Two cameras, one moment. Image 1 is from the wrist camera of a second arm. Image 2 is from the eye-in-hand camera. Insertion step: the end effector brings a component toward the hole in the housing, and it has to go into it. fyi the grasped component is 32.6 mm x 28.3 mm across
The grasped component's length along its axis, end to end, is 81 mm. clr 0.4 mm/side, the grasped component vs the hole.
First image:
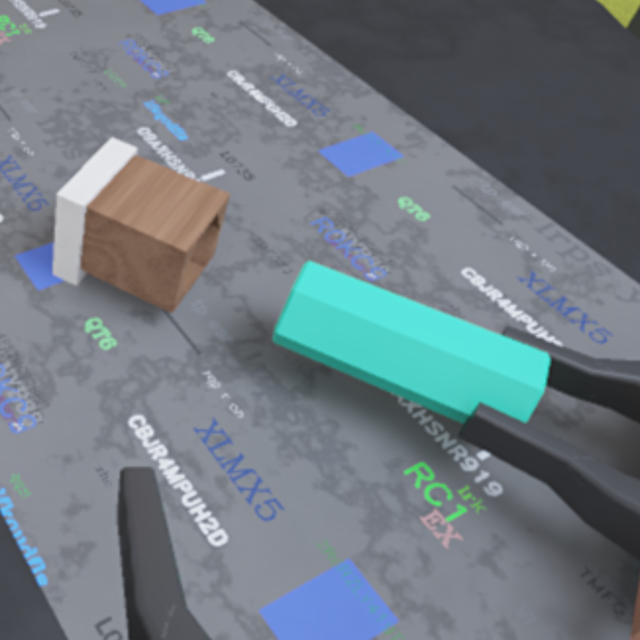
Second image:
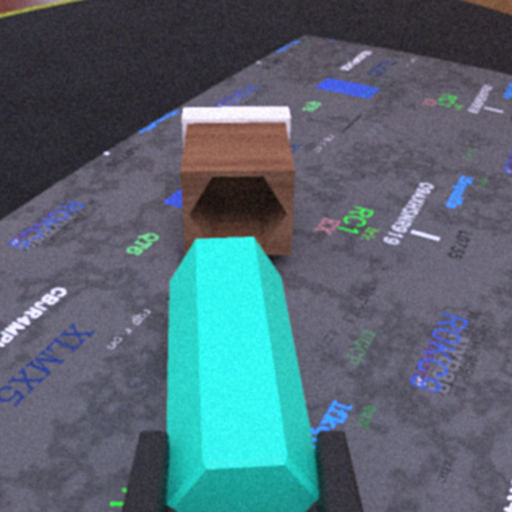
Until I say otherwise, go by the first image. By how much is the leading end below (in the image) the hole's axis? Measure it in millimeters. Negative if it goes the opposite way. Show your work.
Leading end at x=288, y=301, hole at x=201, y=253
Gap along the axis ≈ 36.3 mm
Pushed straight in, it lands at x=196, y=260
Its miss has a component of 7.7 px toward the bottom of the picture
Scale that way ≈ 2.68 px/mm
Offset = 7.7 / 2.68 = 2.9 mm
Answer: 2.9

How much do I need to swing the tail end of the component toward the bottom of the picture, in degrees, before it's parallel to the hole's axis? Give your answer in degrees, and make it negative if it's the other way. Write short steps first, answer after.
Leading end at x=288, y=301
50 mm back along its center line: x=430, y=359
If it were straight, that would be at x=428, y=364
The difference has a component of 5.1 px toward the top of the picture
At about 2.99 px/mm, that's 5.1 / 2.99 = 1.7 mm
Its tail end leans asin(1.7 / 50) = 2° that way, so its leading end points toward the bottom of the picture
Answer: 2

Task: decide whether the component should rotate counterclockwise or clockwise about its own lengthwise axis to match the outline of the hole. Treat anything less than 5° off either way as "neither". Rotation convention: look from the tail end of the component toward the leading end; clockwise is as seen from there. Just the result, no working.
neither

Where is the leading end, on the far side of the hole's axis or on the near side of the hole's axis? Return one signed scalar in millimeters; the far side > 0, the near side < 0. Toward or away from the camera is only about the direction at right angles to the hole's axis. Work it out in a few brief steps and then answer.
The first image: leading end at x=288, y=301, hole at x=201, y=253
The second image: leading end at x=225, y=276, hole at x=238, y=214
Let g be the gap along the axis, d the offset away from the first image's camera, and s the offset downward in the first image
s ≈ 2.9 mm
In the first image it looks 35.0 mm out along the axis: 0.98 g + 0.2 d = 35.0
In the second image it looks -4.3 mm across the axis (right is positive): 0.69 d - 0.72 s = -4.3
Solving: g = 36.4 mm, d = -3.2 mm
Answer: -3.2

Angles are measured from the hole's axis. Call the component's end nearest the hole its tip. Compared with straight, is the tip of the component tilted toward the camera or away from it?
The tip is tilted 2° toward the camera.

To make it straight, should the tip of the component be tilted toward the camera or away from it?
The tip should be tilted 2° away from the camera.
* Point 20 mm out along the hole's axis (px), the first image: x=250, y=275
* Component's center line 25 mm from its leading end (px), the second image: x=230, y=331
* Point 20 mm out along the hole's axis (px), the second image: x=238, y=246
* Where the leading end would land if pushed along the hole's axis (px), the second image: x=225, y=214
